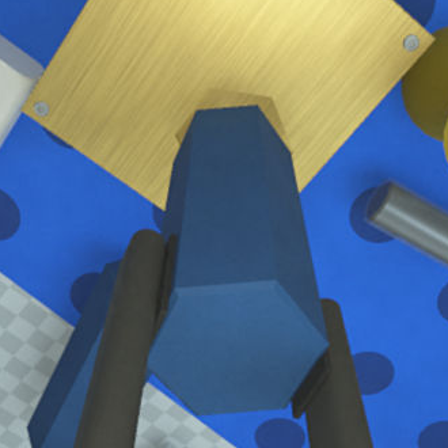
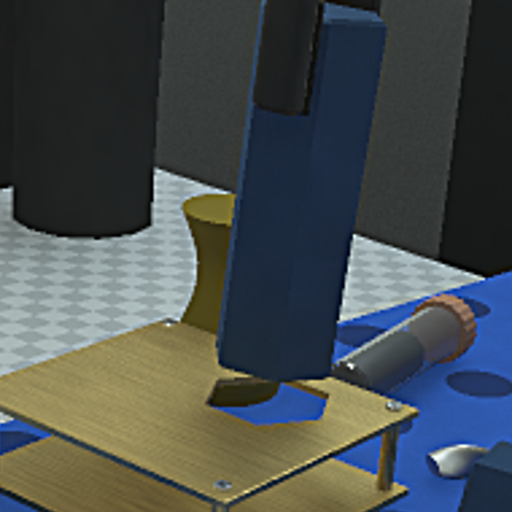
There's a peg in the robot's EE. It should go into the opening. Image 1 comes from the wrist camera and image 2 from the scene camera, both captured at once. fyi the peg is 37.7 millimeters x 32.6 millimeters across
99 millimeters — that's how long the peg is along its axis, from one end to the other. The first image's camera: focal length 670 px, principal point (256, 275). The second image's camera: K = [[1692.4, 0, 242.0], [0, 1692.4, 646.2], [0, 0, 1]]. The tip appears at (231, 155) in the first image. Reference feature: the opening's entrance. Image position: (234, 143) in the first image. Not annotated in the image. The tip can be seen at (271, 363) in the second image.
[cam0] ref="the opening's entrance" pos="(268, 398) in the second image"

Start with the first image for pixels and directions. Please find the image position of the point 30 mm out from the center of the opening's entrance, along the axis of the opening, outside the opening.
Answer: (227, 176)

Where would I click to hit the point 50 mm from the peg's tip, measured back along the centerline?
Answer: (232, 232)

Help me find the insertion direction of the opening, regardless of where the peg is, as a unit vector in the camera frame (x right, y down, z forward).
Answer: [0.04, -0.49, 0.87]

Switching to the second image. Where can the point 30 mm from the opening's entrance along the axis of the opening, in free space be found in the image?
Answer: (275, 302)

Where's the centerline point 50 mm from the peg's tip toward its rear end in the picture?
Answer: (296, 193)

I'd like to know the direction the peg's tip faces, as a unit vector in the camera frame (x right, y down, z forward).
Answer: [-0.13, 0.88, 0.45]

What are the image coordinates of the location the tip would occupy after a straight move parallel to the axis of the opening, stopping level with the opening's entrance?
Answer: (268, 399)

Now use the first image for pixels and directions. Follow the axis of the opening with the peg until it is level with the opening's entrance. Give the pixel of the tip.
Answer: (234, 144)

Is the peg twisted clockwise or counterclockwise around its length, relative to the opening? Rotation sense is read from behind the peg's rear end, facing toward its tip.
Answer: Counterclockwise

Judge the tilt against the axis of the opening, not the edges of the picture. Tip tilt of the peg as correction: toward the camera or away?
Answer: As correction, the tip should be tilted 3° away from the camera.

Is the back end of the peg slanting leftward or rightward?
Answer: It slants rightward.

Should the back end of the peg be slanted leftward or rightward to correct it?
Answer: It should be slanted leftward.

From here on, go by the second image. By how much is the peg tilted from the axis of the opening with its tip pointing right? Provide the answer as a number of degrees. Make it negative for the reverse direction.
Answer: -4

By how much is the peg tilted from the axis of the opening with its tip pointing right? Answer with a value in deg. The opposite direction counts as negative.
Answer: -4

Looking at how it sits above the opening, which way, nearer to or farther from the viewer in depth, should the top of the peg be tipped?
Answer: Toward the viewer

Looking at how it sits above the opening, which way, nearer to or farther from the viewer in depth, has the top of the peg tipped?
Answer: Away from the viewer
